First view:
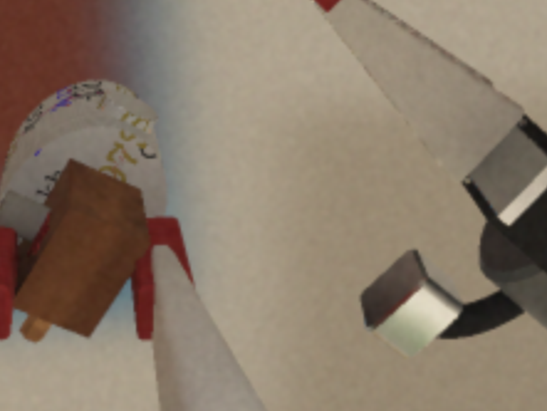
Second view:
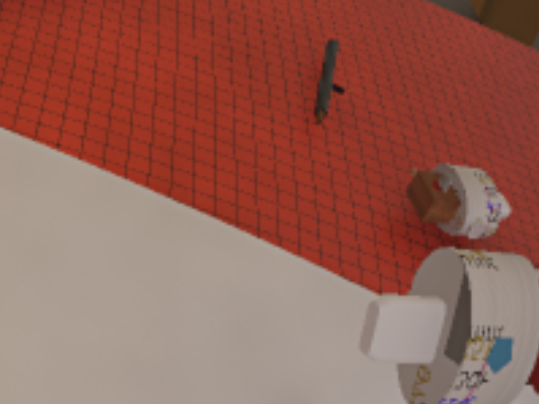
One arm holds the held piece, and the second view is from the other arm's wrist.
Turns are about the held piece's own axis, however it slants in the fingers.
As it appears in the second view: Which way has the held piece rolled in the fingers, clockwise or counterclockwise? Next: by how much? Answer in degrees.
26.8° counterclockwise
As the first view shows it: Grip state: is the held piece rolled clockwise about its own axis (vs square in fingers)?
yes
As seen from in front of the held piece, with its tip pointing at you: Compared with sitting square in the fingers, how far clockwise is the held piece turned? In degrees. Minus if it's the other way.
-26.8
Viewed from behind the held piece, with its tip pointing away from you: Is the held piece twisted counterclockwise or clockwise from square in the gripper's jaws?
clockwise
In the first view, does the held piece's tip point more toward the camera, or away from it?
away
